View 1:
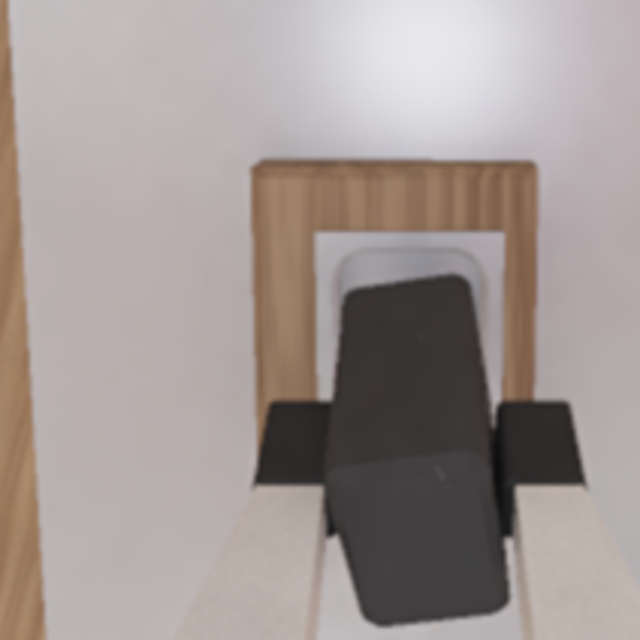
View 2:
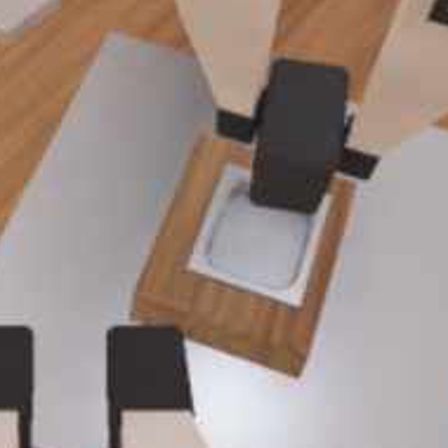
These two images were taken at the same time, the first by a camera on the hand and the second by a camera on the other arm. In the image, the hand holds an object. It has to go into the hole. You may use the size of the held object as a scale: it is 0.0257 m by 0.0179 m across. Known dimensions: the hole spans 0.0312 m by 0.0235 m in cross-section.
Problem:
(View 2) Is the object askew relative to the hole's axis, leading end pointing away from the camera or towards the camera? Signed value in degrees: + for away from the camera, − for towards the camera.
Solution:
20

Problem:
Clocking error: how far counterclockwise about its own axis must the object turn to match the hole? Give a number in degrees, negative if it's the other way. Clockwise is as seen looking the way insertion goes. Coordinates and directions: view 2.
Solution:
-10

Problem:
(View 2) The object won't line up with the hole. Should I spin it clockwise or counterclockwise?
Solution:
Spin it 10° clockwise.

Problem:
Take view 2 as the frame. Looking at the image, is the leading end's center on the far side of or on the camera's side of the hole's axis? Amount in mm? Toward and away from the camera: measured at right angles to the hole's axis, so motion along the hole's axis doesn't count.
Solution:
Far side, 6.1 mm

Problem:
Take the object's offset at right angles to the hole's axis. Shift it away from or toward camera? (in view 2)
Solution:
Toward

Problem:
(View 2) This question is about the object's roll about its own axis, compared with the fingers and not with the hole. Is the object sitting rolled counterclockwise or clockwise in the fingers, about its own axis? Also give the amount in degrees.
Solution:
Counterclockwise, 10 degrees
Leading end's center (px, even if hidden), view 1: [419, 349]
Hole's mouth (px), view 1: [409, 346]
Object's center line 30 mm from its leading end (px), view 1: [420, 503]
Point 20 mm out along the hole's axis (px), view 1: [407, 385]
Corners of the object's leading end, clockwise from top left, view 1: [350, 290], [460, 275], [483, 404], [381, 418]
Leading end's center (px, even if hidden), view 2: [288, 164]
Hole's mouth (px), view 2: [261, 231]
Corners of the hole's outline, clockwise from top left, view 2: [235, 175], [316, 201], [289, 291], [203, 262]
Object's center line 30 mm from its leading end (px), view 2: [301, 123]
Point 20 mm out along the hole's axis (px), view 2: [274, 186]
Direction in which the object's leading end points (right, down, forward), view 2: [0.09, 0.34, 0.94]
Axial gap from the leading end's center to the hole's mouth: 22.7 mm
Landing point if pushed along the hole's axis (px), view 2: [273, 215]
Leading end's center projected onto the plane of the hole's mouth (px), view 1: [420, 310]

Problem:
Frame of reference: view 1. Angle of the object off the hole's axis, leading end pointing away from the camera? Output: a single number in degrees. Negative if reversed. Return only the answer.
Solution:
-20
